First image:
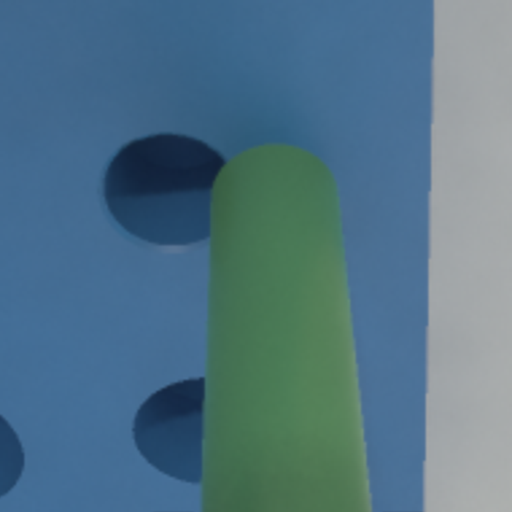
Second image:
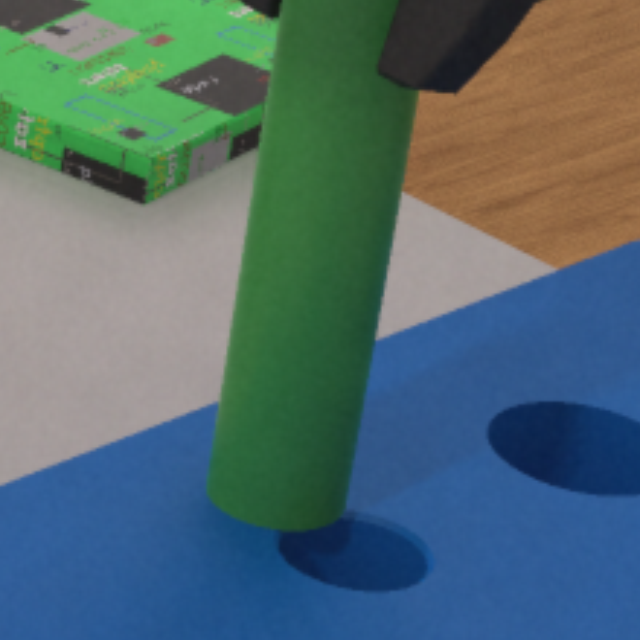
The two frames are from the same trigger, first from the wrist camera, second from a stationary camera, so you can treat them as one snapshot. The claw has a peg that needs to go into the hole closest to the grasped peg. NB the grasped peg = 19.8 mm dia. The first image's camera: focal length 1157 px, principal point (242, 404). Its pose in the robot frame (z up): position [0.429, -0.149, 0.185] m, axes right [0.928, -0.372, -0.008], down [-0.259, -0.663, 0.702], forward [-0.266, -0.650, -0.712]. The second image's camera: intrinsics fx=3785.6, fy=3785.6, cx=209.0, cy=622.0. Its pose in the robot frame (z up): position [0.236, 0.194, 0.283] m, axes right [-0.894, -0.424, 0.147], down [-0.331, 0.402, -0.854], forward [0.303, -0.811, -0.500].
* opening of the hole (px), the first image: (169, 195)
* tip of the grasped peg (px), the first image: (274, 199)
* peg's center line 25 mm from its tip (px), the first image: (278, 302)
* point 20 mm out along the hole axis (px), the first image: (162, 276)
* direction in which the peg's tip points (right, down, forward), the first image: [0.00, -0.70, 0.72]
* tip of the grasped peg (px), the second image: (275, 495)
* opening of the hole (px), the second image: (354, 550)
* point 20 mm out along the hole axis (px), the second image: (378, 421)
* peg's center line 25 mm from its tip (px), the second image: (302, 335)
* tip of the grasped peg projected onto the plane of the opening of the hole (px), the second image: (275, 497)
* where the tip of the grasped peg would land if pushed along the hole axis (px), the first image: (274, 198)
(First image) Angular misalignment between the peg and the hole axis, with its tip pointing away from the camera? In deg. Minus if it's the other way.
0
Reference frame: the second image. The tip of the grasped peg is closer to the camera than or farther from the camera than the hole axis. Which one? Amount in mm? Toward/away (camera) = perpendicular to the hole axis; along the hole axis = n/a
11 mm farther
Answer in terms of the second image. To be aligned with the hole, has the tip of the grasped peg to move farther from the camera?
no
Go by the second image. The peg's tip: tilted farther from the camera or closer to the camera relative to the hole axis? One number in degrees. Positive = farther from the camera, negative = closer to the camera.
0
